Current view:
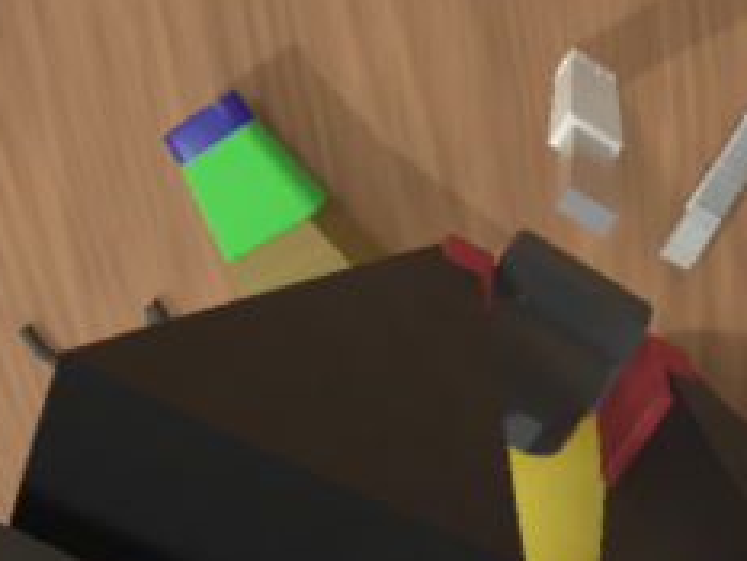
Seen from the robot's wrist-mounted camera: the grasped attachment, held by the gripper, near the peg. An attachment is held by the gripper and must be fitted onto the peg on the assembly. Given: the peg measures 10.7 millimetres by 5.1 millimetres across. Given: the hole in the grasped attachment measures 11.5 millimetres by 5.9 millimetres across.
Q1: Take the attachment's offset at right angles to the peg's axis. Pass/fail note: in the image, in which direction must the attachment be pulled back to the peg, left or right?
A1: Right
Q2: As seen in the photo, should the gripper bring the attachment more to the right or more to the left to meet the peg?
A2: It should bring it more to the right.
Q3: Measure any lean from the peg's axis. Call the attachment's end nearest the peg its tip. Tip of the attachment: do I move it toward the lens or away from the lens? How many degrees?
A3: Toward the lens, 3.4°
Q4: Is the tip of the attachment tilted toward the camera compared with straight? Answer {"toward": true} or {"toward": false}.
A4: {"toward": false}
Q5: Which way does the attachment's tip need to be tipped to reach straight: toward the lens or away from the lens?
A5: Toward the lens, by 3.4°.
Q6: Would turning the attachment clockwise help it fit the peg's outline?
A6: Yes.
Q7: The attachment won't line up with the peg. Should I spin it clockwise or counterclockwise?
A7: Spin it 3.6° clockwise.
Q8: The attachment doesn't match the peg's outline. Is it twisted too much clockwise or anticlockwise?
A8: anticlockwise
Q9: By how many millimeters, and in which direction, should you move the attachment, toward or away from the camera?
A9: 2.2 mm away from the camera
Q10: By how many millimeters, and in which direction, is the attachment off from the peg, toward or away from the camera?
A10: 2.2 mm toward the camera
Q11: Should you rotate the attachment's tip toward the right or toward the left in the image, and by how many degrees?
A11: Toward the left, 9.5°
